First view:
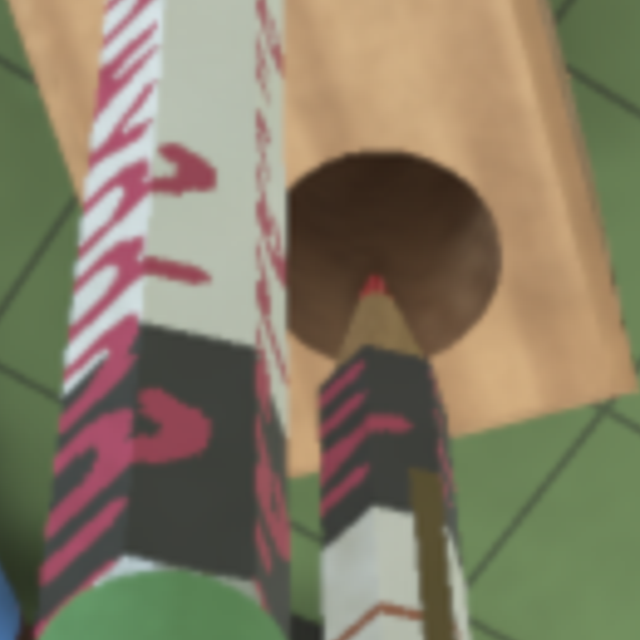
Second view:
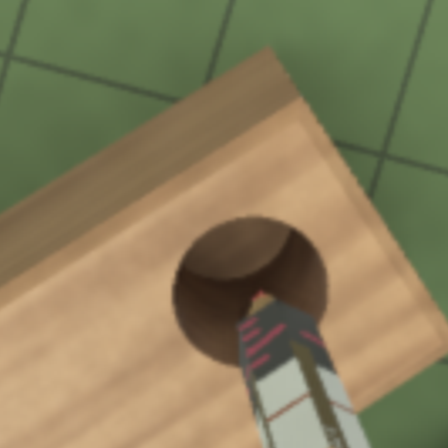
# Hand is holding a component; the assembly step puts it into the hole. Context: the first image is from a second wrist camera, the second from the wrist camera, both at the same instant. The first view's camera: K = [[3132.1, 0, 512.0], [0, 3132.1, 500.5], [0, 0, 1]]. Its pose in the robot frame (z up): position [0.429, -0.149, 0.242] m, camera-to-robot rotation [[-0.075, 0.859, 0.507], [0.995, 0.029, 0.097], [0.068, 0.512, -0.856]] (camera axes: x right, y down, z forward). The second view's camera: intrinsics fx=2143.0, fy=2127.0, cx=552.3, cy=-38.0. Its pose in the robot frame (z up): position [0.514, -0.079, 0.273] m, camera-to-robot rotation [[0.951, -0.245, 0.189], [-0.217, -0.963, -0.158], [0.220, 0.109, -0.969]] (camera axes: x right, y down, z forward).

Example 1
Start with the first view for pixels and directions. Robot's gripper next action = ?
It's lined up and straight, so slide it straight in.
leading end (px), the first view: (374, 281)
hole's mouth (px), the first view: (380, 261)
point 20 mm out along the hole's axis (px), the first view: (391, 414)
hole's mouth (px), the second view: (251, 292)
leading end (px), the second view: (261, 296)
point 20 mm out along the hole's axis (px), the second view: (269, 349)
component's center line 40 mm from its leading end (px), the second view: (306, 425)
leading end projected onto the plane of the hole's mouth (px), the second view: (259, 293)
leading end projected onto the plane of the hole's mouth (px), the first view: (374, 272)
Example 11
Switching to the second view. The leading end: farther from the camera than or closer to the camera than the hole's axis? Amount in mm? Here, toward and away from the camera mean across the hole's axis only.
0 mm
